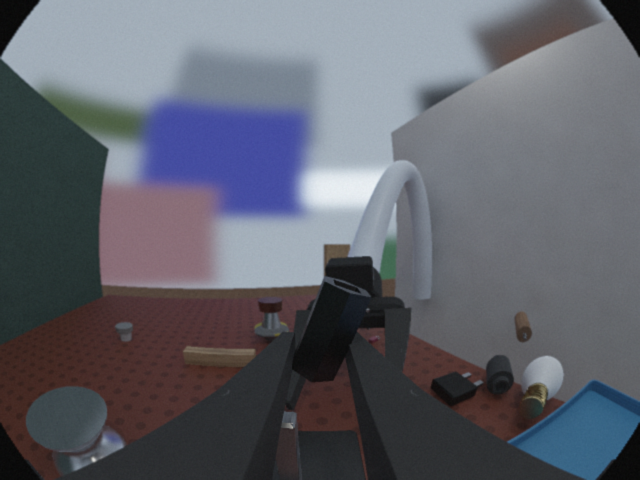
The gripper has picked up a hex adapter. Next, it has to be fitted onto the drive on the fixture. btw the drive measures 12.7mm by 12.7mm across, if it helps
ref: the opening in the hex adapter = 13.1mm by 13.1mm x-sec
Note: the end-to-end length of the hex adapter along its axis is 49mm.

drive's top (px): (282, 416)
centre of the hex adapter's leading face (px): (312, 368)
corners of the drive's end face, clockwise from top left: (274, 409), (294, 411), (292, 424), (270, 422)
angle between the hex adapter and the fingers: 89 degrees
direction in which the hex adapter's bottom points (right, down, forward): [-0.34, 0.94, 0.02]
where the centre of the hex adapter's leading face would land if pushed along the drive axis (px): (312, 398)
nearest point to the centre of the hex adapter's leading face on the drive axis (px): (279, 386)
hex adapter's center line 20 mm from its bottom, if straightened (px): (311, 335)

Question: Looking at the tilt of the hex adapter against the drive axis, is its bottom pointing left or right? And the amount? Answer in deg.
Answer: left, 20 degrees

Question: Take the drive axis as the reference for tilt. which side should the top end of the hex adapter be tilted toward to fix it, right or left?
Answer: left

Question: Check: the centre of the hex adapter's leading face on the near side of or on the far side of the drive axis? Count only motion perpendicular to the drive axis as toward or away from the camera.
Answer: far side

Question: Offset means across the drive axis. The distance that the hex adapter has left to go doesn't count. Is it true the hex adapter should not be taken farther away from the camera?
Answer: Yes

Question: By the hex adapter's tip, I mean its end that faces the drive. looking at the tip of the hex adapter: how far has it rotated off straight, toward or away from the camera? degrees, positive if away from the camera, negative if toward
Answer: +4°

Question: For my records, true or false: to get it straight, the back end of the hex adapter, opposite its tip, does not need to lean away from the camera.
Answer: False
